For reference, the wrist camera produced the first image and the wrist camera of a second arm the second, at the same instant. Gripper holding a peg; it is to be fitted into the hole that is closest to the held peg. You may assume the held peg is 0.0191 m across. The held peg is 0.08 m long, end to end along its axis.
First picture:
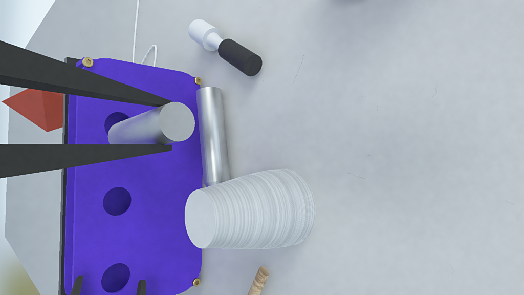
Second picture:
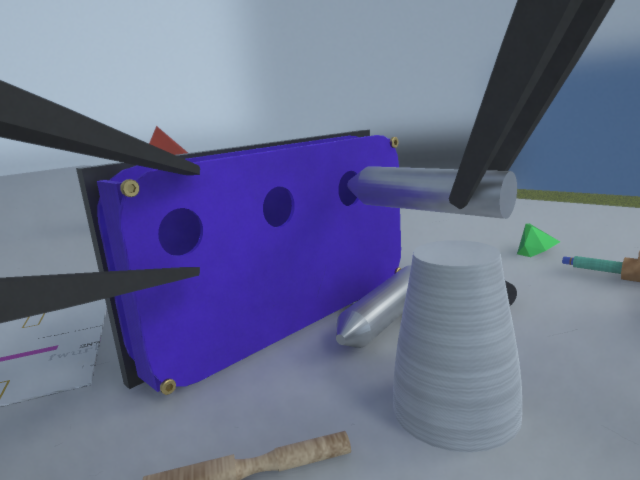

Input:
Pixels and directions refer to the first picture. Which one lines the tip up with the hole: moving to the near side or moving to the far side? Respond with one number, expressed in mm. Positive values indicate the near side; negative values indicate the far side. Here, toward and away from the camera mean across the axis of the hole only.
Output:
-6
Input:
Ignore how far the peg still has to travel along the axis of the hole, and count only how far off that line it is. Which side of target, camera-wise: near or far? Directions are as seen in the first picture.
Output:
Near.
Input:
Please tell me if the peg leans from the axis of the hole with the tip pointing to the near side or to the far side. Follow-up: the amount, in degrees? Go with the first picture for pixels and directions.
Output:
near side, 1.2 degrees
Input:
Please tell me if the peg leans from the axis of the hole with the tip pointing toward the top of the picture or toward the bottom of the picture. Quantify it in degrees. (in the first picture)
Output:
down, 3.6 degrees
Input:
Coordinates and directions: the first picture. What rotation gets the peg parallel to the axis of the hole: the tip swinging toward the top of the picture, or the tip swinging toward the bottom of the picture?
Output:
up
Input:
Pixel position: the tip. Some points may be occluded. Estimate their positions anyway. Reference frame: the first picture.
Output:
[117, 138]
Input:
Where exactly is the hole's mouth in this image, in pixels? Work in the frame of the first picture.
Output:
[119, 126]
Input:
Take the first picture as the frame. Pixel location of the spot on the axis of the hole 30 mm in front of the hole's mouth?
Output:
[136, 122]
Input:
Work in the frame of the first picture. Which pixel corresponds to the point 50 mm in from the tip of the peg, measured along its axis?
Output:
[150, 129]
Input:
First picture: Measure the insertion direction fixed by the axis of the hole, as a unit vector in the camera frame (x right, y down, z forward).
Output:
[-0.67, 0.04, 0.74]
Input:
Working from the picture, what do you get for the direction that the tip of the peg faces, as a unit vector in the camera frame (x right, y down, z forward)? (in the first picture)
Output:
[-0.67, 0.10, 0.73]
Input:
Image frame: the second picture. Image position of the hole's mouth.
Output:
[350, 188]
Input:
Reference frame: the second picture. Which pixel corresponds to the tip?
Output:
[350, 184]
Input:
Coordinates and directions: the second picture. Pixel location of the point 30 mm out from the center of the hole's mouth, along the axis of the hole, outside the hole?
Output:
[395, 192]
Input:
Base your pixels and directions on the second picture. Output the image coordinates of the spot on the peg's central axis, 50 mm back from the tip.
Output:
[439, 190]
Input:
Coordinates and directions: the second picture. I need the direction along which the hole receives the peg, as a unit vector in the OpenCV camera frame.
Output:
[-0.71, -0.14, 0.69]
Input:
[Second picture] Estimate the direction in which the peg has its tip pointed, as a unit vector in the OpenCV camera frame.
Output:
[-0.75, -0.13, 0.65]
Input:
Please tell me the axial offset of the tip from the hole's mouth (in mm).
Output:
8 mm
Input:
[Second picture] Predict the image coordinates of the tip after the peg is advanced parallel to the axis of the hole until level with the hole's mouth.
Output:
[338, 183]
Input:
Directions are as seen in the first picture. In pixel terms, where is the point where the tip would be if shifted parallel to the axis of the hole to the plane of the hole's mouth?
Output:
[112, 139]
